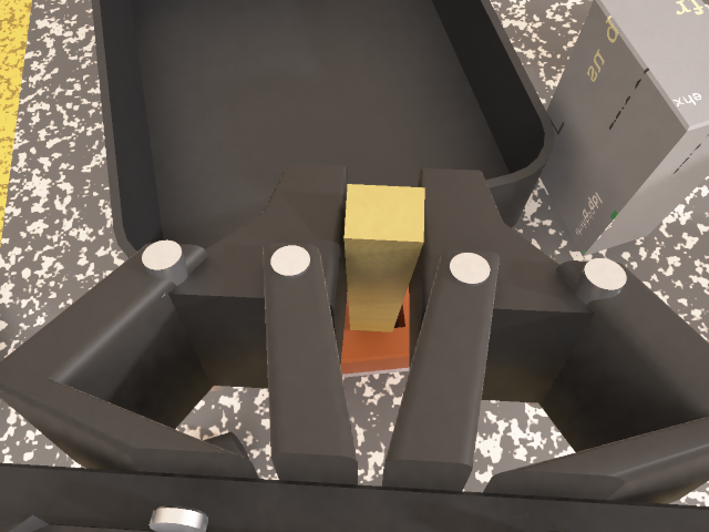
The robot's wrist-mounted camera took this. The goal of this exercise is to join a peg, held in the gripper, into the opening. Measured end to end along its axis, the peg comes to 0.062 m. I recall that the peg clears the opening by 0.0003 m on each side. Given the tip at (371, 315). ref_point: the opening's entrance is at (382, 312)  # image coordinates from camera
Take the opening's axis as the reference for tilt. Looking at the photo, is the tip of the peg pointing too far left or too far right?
It's pointing too far left.

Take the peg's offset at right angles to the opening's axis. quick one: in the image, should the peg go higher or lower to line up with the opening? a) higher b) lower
a

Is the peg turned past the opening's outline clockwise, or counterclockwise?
clockwise
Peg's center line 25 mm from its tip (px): (375, 288)
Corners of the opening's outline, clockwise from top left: (358, 298), (401, 294), (405, 326), (362, 331)
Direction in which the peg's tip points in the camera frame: [0.00, 0.29, 0.96]
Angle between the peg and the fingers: 68.1 deg
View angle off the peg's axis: 12.0 deg
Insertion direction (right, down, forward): [0.04, 0.28, 0.96]
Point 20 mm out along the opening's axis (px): (383, 293)
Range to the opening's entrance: 13.1 cm

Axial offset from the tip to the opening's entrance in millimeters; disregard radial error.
Can't tell exactly when looking along the axis: roughly 1 to 15 mm. A side view would help.
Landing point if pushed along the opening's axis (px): (372, 318)
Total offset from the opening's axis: 2.8 mm
